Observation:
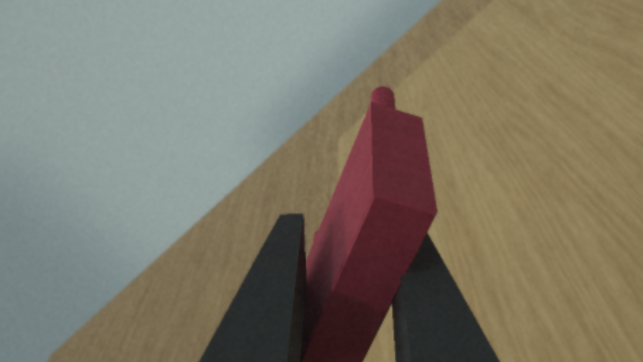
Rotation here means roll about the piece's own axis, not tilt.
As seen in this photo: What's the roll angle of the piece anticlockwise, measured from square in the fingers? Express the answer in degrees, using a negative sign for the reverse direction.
-19
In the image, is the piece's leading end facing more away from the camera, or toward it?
Away
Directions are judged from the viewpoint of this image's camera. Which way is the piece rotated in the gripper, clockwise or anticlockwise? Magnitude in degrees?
Clockwise, 19 degrees
